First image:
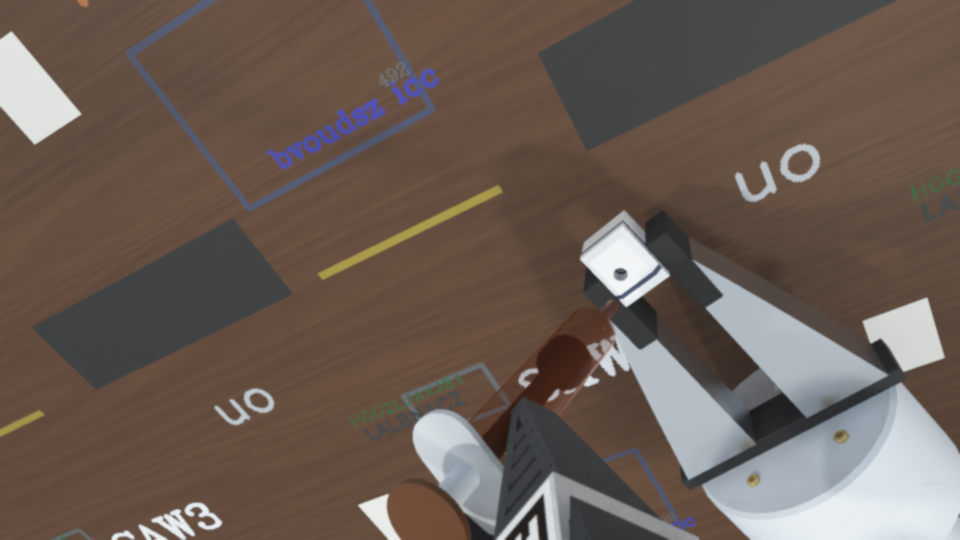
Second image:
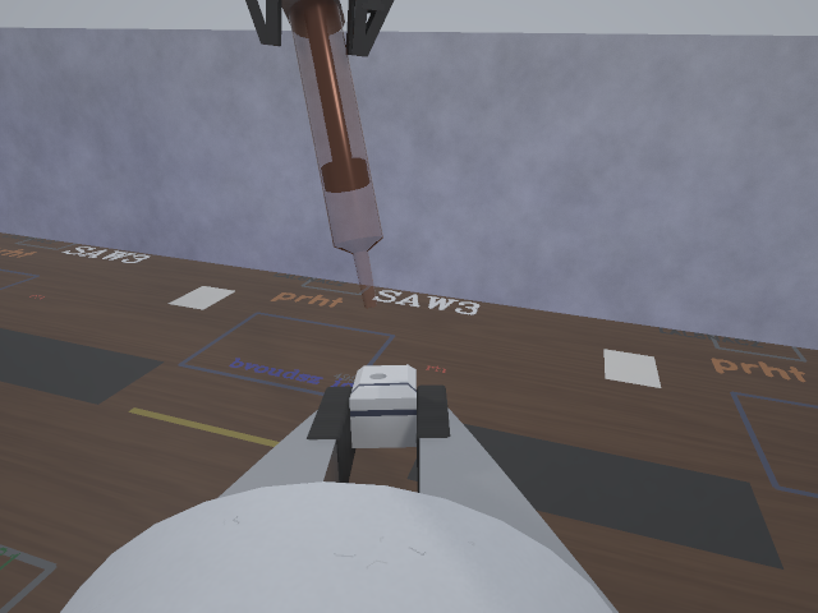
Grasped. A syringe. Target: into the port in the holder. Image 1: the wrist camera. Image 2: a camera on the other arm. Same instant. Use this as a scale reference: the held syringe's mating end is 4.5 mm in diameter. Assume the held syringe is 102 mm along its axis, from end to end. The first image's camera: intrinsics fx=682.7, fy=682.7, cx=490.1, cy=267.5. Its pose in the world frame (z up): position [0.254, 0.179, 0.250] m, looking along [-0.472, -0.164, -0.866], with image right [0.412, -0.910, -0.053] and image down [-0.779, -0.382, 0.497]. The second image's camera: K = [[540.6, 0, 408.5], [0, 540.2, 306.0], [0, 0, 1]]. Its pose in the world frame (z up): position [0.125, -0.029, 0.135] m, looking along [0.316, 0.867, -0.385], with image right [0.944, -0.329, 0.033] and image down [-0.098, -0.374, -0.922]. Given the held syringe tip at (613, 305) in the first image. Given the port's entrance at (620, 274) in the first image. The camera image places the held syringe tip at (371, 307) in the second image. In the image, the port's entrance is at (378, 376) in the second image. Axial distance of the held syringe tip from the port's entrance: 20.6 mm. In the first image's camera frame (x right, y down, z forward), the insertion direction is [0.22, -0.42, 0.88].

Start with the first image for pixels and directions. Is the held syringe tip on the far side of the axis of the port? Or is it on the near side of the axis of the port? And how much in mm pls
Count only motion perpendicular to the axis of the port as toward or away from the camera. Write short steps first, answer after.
The first image: tip at (613, 305), port at (620, 274)
The second image: tip at (371, 307), port at (378, 376)
Let g be the gap along the axis, d the offset away from the first image's camera, and s the offset to the right in the first image
s ≈ -1.1 mm
In the first image it looks 9.4 mm out along the axis: 0.43 g + 0.9 d + 0.01 s = 9.4
In the second image it looks 19.5 mm out along the axis: 0.94 g - 0.21 d - 0.27 s = 19.5
Solving: g = 20.6 mm, d = 0.6 mm
So: 0.6 mm to the far side
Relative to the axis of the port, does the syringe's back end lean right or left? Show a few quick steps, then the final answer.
Tip at (613, 305)
50 mm back along its center line: (544, 385)
If it were straight, that would be at (601, 403)
The difference has a component of 58.3 px left
At about 4.22 px/mm, that's 58.3 / 4.22 = 13.8 mm
Its back end leans asin(13.8 / 50) = 16° that way, so its tip points right
So: Left
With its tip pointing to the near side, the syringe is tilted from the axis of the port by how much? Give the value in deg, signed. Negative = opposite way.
-2
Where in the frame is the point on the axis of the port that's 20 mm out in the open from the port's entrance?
(617, 303)
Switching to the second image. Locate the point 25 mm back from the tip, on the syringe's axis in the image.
(354, 220)
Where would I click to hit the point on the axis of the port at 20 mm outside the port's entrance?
(375, 309)
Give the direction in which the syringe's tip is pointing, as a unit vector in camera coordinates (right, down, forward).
[0.19, 0.98, -0.01]
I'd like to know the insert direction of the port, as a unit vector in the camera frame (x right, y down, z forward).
[0.03, 0.97, 0.22]
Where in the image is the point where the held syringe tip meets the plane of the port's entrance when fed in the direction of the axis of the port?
(374, 376)
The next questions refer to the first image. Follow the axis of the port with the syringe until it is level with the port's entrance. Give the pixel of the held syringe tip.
(616, 275)
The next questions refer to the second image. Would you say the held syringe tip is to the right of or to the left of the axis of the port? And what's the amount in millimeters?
1.2 mm left
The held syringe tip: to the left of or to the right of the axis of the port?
Left
